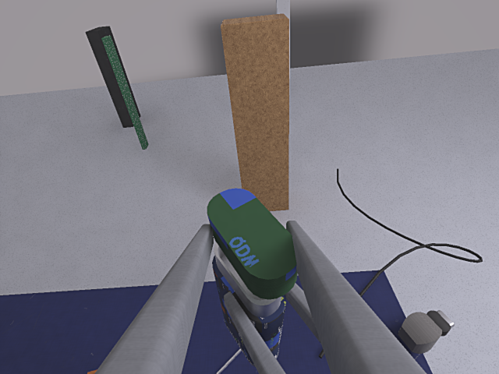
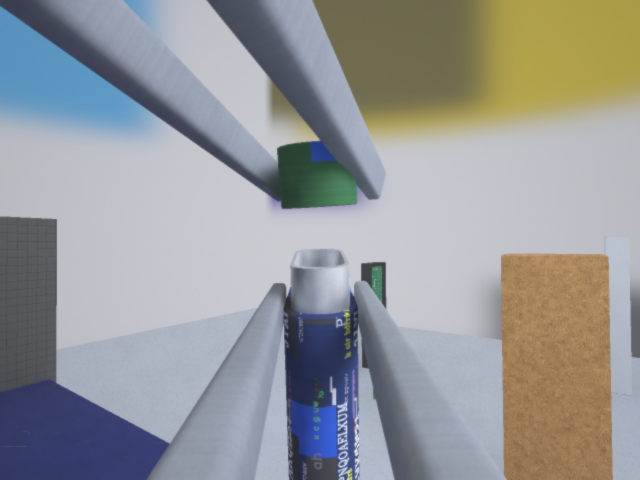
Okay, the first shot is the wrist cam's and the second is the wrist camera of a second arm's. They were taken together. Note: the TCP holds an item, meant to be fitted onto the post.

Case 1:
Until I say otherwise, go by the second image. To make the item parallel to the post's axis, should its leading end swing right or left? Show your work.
Leading end at x=321, y=205
10 mm back along its center line: x=319, y=179
If it were straight, that would be at x=320, y=178
The difference has a component of 1.2 px left
At about 2.67 px/mm, that's 1.2 / 2.67 = 0.4 mm
Its rear end leans asin(0.4 / 10) = 2° that way, so its leading end points right
So: left

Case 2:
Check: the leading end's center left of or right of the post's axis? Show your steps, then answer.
Leading end at x=321, y=205, post at x=319, y=256
Gap along the axis ≈ 20.2 mm
Pushed straight on, it lands at x=322, y=258
Its miss has a component of 2.9 px right
Scale that way ≈ 2.56 px/mm
Offset = 2.9 / 2.56 = 1.1 mm
So: right

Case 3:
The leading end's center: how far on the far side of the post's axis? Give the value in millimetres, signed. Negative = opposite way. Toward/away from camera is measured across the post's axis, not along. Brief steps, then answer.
The second image: leading end at x=321, y=205, post at x=319, y=256
The first image: leading end at x=252, y=250, post at x=246, y=265
Let g be the gap along the axis, d the offset away from the second image's camera, and s the offset to the right in the second image
s ≈ 1.1 mm
In the second image it looks 19.2 mm out along the axis: 0.99 g + 0.16 d = 19.2
In the first image it looks 7.3 mm out along the axis: 0.5 g + 0.73 d + 0.46 s = 7.3
Solving: g = 20.1 mm, d = -4.5 mm
So: -4.5

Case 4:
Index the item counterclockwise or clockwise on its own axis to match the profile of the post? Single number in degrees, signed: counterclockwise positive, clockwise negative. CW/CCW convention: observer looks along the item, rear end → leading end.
3

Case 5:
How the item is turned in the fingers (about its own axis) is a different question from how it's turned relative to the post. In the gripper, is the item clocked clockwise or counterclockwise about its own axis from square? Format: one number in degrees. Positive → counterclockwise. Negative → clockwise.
31
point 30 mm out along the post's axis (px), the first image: x=244, y=233
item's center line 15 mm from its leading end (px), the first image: x=250, y=233
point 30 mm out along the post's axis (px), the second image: x=317, y=180
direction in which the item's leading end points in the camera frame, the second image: [0.07, 0.99, 0.11]
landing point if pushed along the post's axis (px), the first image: x=252, y=270

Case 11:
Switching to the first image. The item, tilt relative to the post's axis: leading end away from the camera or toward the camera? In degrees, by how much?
away, 1°
